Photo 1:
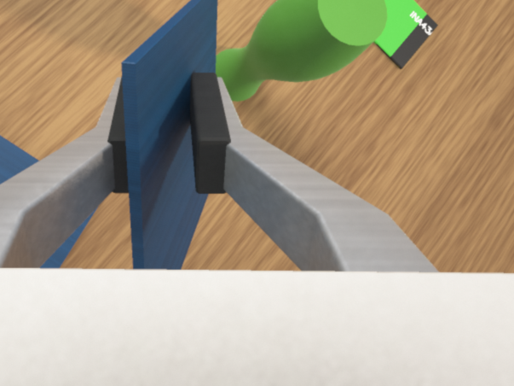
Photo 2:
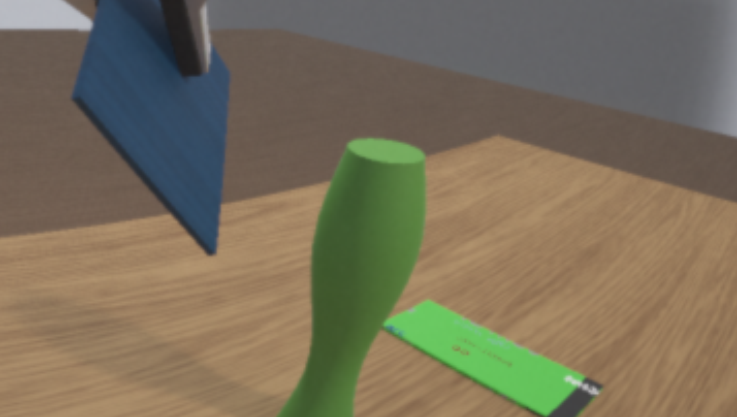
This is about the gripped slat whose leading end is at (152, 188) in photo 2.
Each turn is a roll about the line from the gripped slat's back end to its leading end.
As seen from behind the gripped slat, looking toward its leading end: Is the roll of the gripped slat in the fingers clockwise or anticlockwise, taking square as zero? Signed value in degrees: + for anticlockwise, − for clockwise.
-17
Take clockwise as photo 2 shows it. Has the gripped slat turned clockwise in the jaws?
No
